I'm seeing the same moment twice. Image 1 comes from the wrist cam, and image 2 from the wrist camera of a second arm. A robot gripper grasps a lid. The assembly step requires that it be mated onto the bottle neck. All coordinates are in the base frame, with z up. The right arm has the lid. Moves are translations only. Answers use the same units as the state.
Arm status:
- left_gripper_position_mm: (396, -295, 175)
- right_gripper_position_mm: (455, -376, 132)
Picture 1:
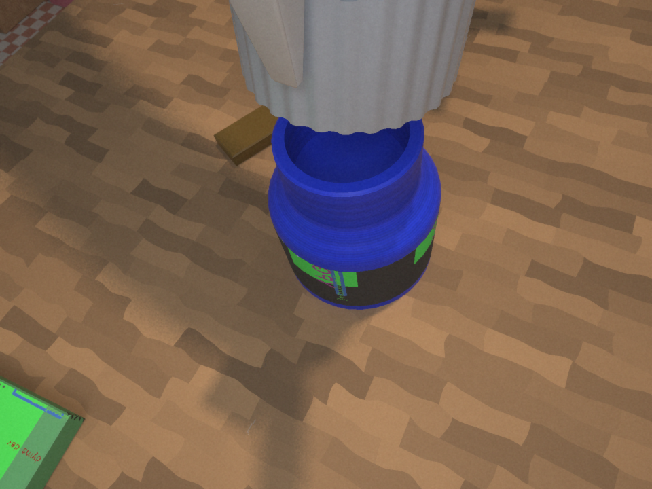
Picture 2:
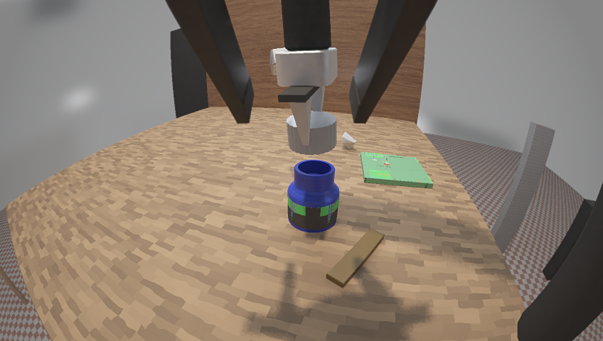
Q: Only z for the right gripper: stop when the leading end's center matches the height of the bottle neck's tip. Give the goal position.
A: (455, -376, 106)

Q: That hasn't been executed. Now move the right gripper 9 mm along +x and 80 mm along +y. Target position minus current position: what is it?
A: (9, 80, 0)
